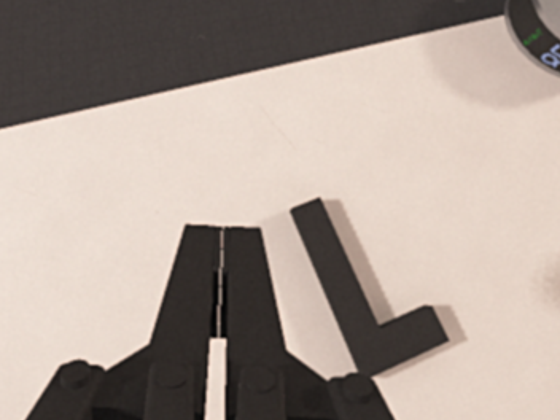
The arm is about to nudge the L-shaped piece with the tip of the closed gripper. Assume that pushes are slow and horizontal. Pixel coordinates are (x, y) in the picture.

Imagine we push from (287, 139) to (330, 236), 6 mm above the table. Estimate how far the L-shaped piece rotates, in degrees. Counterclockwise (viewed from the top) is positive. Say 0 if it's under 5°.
0
